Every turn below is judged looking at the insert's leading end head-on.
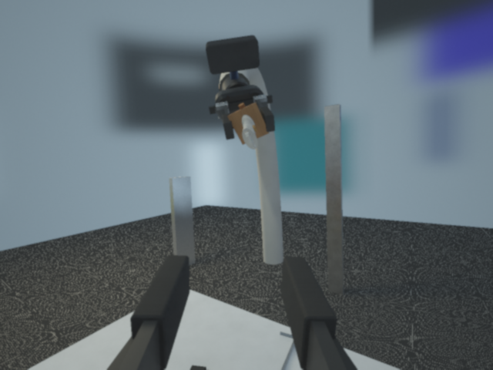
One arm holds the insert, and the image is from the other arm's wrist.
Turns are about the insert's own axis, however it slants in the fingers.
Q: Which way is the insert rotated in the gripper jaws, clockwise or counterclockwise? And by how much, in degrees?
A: Counterclockwise, 17°
